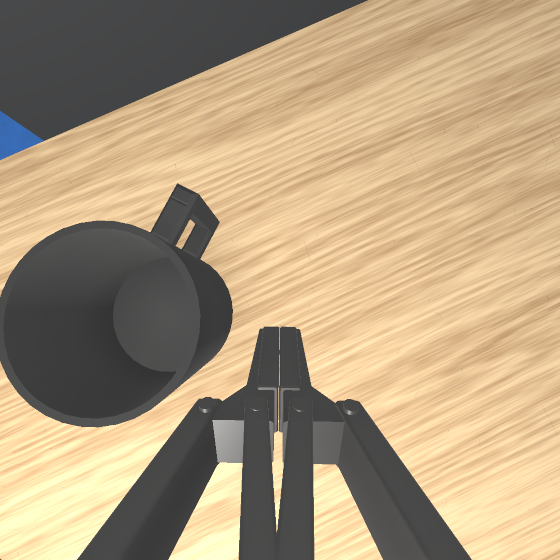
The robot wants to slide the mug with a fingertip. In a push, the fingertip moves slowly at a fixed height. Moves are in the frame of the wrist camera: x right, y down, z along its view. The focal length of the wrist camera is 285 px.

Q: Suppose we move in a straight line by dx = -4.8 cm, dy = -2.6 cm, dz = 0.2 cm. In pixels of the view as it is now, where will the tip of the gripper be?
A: [176, 289]

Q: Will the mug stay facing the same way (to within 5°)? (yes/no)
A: no
